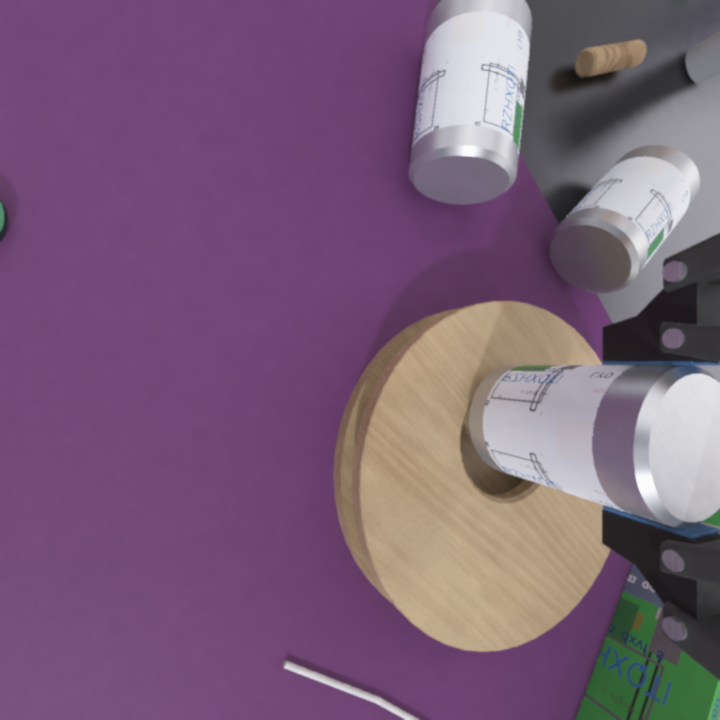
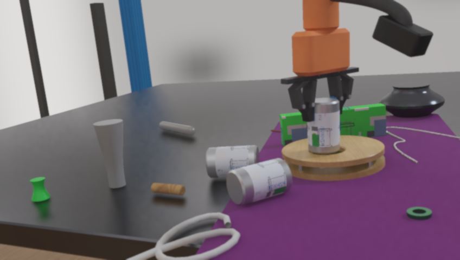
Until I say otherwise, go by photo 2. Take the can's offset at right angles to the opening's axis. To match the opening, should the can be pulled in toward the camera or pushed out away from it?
Pushed out

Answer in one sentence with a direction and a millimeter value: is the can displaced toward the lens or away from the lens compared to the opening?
It is displaced 7.5 mm toward the lens.

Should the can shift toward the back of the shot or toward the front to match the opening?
Toward the back

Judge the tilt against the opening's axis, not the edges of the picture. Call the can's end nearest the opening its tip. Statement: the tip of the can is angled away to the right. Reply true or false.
false

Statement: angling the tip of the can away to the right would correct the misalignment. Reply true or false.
true

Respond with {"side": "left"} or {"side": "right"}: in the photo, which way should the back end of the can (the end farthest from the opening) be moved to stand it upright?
{"side": "left"}

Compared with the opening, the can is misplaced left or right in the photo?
Left

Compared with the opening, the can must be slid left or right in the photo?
Right
